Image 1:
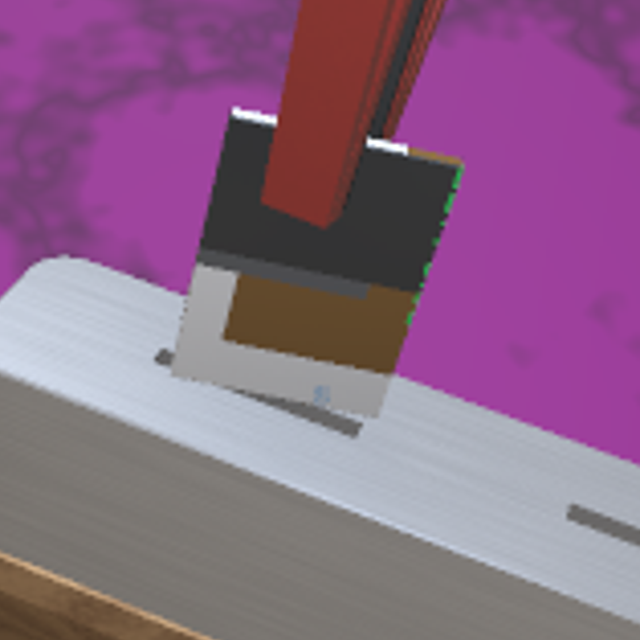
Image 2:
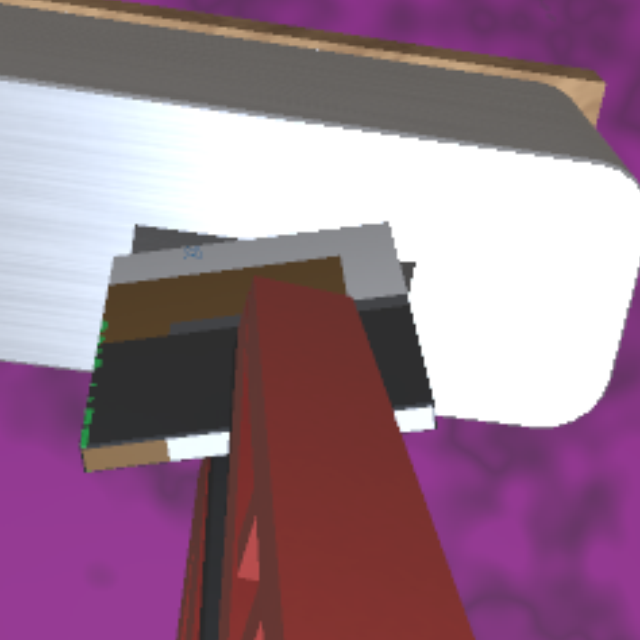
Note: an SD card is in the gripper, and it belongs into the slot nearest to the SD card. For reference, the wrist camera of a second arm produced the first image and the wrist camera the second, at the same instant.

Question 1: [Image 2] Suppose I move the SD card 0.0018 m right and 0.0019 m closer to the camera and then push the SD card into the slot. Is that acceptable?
No. That move goes the wrong way. Swing the SD card's tail end 2° closer to the camera, pivoting on its leading end. Turn it 16° clockwise, as seen from its tail end. Shift the SD card 0.0018 m right and 0.0019 m farther from the camera. Then guide it straight in.
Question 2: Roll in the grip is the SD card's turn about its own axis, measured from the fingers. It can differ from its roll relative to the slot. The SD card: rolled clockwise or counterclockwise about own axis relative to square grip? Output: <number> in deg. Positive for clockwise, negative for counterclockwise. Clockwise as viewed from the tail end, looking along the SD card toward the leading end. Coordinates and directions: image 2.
-21
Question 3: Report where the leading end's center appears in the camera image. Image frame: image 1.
[274, 392]
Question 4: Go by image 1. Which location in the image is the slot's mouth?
[257, 392]
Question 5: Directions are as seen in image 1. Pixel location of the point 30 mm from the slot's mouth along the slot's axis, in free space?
[318, 162]
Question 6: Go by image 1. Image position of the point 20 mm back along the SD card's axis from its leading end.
[318, 240]
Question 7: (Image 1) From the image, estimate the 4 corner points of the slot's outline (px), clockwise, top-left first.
[162, 347], [362, 423], [356, 438], [152, 361]
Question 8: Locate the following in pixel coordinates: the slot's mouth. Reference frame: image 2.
[273, 259]
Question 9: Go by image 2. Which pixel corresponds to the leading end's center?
[252, 249]
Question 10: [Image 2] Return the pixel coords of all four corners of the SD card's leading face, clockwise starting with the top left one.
[113, 255], [389, 220], [391, 242], [117, 277]
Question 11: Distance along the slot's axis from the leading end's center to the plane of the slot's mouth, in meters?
0.0019 m
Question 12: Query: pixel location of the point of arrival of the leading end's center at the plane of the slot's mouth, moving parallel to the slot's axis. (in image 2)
[252, 241]
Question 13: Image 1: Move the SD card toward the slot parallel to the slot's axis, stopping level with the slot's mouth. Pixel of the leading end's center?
[270, 405]
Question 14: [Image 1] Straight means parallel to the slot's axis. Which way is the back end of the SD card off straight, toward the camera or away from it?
Away from the camera, by 2°.
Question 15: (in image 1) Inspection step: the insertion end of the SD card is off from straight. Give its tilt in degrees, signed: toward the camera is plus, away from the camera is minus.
2°
